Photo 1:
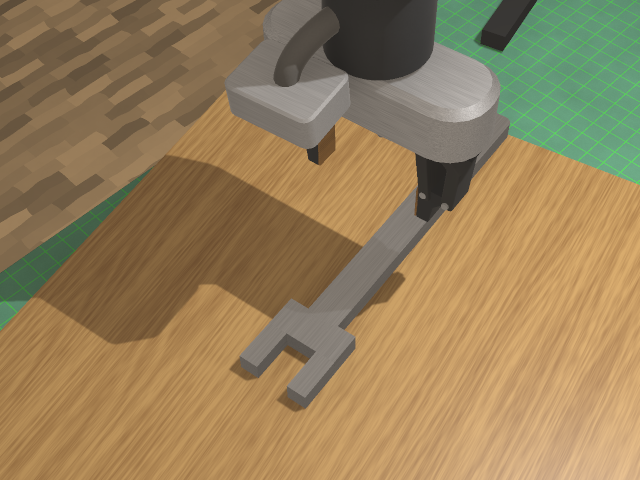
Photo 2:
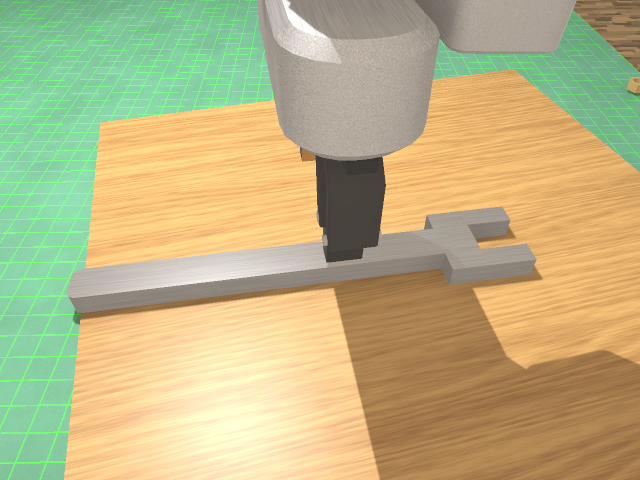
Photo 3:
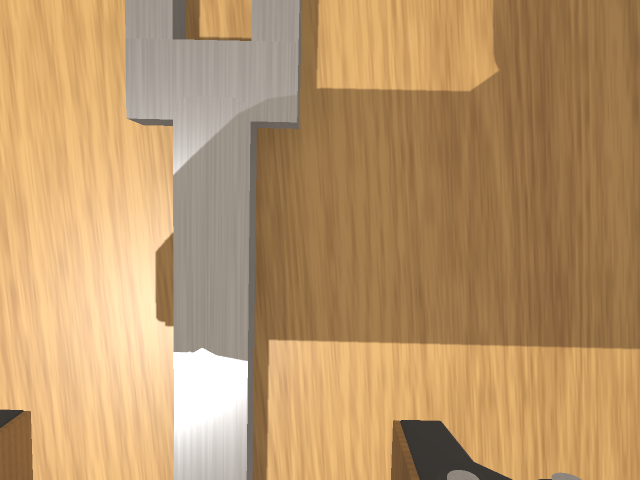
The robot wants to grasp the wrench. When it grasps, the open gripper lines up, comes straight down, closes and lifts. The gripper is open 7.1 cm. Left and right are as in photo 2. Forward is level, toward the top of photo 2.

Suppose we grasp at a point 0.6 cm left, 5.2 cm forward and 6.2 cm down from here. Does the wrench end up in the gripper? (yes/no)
no
